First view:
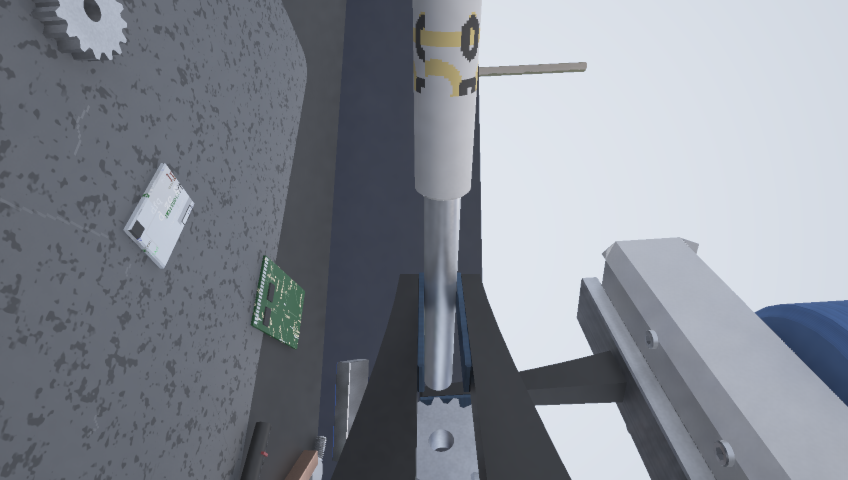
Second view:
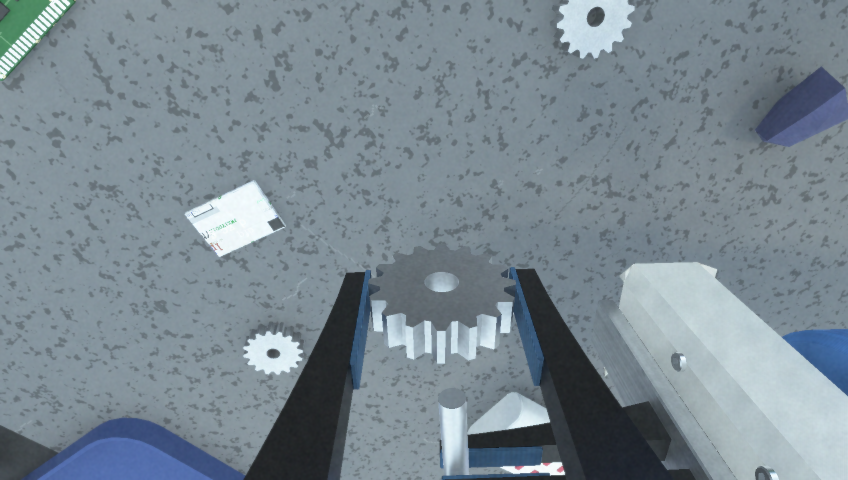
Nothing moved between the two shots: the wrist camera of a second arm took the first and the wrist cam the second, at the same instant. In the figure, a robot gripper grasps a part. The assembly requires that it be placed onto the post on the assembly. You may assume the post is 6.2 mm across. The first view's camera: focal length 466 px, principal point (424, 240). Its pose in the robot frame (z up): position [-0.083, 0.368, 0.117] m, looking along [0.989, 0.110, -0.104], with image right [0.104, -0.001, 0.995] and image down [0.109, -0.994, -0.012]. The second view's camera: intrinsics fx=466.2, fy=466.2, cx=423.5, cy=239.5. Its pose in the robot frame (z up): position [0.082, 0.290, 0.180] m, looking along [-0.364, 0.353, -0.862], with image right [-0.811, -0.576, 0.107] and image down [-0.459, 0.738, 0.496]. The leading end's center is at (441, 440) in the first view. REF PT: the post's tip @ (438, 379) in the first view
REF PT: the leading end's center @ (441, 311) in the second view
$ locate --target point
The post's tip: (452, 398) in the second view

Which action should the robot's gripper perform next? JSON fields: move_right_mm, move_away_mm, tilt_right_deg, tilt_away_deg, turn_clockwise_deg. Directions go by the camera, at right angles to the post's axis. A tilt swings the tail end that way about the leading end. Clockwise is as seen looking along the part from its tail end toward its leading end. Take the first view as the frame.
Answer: {"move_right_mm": -1.2, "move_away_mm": -1.1, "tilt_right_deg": -4, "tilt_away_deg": 3, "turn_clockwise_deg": 0}
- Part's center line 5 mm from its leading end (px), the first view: (442, 452)
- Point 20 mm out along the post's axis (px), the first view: (436, 434)
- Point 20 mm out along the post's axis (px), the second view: (447, 324)
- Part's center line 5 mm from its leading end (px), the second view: (441, 290)
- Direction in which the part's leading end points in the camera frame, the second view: [0.02, 0.86, 0.50]
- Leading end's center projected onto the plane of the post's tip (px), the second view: (447, 402)
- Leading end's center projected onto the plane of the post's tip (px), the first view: (443, 375)
